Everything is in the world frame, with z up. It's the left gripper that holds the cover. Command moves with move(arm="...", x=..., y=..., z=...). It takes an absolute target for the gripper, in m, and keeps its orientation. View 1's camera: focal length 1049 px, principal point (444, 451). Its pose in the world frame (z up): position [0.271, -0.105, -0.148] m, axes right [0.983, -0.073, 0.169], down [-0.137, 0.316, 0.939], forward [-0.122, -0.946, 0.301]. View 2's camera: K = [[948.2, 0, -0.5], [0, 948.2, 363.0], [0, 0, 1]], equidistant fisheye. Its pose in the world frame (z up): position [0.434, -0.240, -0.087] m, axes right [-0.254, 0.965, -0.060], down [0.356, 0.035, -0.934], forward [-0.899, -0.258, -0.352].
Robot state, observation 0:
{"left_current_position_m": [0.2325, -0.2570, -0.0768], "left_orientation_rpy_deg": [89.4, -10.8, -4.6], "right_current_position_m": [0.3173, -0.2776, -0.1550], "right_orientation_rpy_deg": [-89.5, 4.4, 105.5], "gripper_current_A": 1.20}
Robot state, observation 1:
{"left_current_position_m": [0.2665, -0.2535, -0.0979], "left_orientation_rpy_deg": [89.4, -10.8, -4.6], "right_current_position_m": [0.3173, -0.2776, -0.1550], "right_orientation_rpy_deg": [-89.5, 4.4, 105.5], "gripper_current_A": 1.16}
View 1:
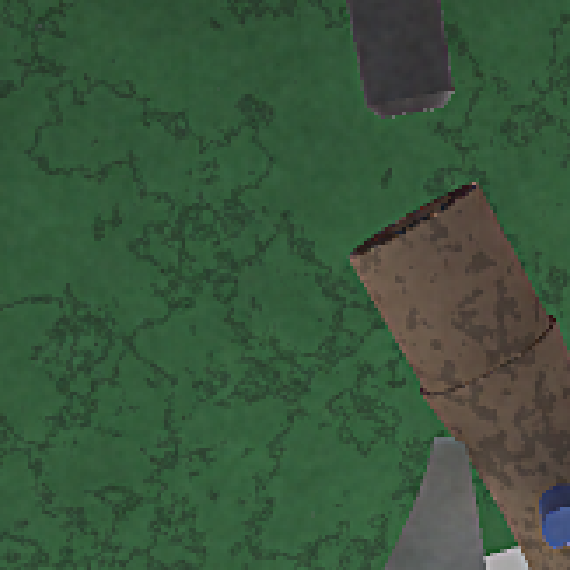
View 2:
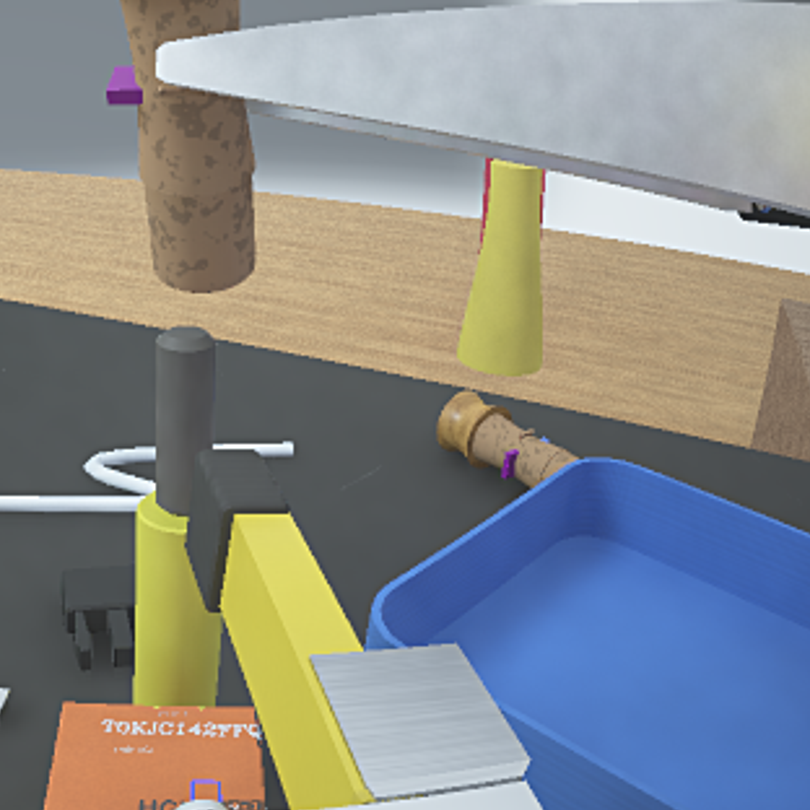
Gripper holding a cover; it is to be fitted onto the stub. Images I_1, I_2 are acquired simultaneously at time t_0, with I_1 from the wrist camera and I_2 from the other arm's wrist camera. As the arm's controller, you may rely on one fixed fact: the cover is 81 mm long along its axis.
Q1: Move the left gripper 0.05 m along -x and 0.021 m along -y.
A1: move(arm="left", x=0.2165, y=-0.2745, z=-0.0979)
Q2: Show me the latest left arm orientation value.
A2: [89.4, -10.8, -4.6]
